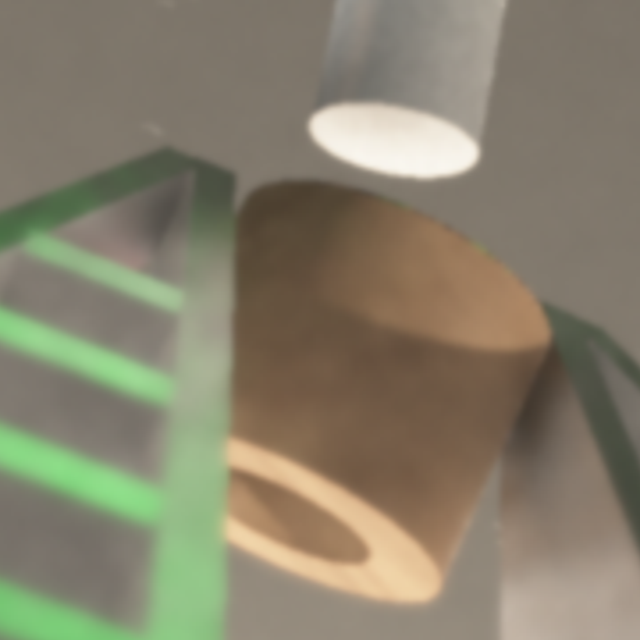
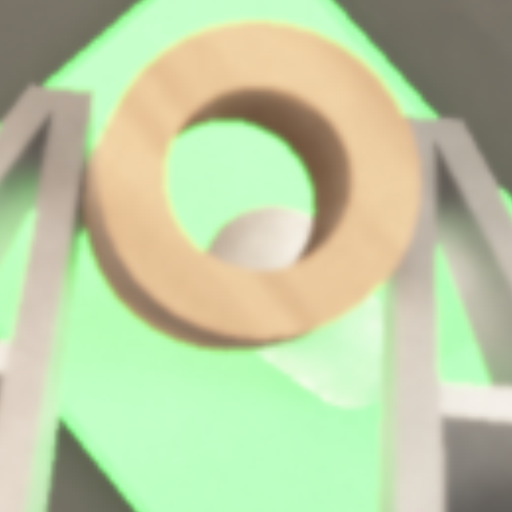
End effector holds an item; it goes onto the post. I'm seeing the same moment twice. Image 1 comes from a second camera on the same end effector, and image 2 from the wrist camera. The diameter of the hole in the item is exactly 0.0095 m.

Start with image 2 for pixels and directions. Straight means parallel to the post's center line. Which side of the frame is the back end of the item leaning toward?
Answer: Right
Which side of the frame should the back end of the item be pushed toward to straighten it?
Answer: Left
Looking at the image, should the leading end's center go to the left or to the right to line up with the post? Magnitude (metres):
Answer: 0.002 m right
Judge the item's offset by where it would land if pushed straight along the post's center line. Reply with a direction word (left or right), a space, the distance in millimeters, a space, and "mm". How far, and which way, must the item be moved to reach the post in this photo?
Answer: right 2 mm
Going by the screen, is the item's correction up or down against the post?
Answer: The correction is down on the screen.
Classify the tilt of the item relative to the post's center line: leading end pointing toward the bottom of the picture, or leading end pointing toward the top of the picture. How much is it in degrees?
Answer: 1.6 degrees up
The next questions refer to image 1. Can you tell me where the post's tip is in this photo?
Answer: (393, 140)
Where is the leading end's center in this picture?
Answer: (396, 271)
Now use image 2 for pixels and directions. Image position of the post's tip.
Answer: (270, 275)
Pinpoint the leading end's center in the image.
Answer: (227, 206)
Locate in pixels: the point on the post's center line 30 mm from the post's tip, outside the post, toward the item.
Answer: (198, 205)
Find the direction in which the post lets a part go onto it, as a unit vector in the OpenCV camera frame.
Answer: [0.26, 0.18, 0.95]
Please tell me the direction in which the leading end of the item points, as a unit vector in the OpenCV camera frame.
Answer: [0.01, 0.16, 0.99]
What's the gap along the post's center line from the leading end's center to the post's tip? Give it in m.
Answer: 0.005 m
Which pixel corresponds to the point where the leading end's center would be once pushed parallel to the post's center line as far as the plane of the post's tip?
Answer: (239, 219)
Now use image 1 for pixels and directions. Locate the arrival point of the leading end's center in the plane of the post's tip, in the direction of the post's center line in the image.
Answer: (415, 172)
